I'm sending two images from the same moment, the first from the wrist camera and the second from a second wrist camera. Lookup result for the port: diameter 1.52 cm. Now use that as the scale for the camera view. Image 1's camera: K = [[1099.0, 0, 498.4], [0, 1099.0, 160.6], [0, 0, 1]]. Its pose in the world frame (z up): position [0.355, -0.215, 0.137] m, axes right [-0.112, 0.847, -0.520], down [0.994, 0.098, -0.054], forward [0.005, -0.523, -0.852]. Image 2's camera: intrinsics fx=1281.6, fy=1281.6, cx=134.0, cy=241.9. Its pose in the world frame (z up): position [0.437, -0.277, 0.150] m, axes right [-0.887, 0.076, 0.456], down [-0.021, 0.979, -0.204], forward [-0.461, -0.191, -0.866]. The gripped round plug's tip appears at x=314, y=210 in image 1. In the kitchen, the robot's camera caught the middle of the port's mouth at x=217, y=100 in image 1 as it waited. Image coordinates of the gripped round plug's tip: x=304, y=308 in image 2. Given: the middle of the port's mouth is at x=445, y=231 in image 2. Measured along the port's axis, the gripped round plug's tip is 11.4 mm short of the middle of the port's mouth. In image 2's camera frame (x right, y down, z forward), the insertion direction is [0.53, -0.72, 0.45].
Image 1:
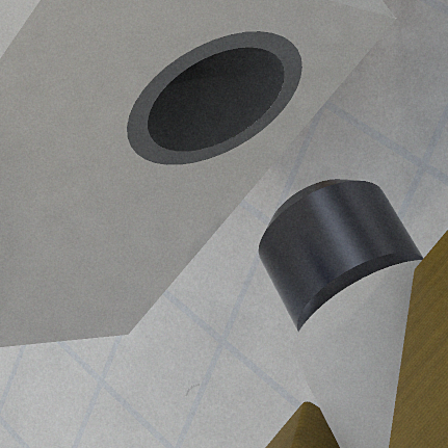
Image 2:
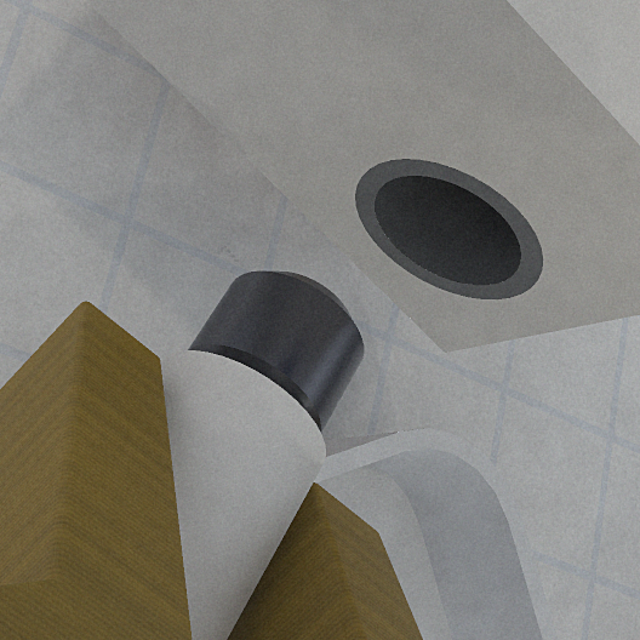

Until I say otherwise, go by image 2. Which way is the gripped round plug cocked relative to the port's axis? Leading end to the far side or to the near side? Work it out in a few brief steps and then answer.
If it were straight, the gripped round plug would be seen about 61° from end-on
It's seen about 57° from end-on
Its back end leans 61 - 57 = 4° to the near side, so its leading end points to the far side
So: far side

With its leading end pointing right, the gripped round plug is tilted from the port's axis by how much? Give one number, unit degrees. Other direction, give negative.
-1

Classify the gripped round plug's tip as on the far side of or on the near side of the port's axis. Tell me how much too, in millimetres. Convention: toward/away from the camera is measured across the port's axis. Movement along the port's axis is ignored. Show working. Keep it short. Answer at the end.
Image 2: leading end at x=304, y=308, port at x=445, y=231
Image 1: leading end at x=314, y=210, port at x=217, y=100
Let g be the gap along the axis, d the offset away from image 2's camera, and s the offset to the right in image 2
s ≈ -7.7 mm
In image 2 it looks 13.4 mm out along the axis: 0.82 g + 0.57 d + 0.02 s = 13.4
In image 1 it looks 2.3 mm across the axis (right is positive): 0.85 d + 0.52 s = 2.3
Solving: g = 11.4 mm, d = 7.4 mm
So: 7.4 mm to the far side

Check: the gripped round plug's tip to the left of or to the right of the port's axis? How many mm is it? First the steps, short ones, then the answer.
Leading end at x=304, y=308, port at x=445, y=231
Gap along the axis ≈ 11.4 mm
Pushed straight in, it lands at x=356, y=226
Its miss has a component of 78.5 px left
Scale that way ≈ 10.16 px/mm
Offset = 78.5 / 10.16 = 7.7 mm
So: 7.7 mm left

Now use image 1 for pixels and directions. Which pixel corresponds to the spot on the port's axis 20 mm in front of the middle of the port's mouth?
x=314, y=250

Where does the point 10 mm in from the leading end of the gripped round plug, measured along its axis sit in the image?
x=355, y=284

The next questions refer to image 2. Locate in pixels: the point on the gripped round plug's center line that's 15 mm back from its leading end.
x=233, y=423

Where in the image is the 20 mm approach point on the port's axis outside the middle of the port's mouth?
x=351, y=390

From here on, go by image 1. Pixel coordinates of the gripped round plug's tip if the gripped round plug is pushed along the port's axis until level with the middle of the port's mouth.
x=264, y=134

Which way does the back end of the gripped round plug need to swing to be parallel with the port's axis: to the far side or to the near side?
far side

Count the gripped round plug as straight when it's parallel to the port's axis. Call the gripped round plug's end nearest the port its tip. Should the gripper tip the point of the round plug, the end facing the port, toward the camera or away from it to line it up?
Toward the camera

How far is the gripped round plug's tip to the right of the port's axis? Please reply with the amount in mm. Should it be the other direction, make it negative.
2.2

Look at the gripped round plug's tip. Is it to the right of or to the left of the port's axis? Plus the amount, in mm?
2.2 mm right
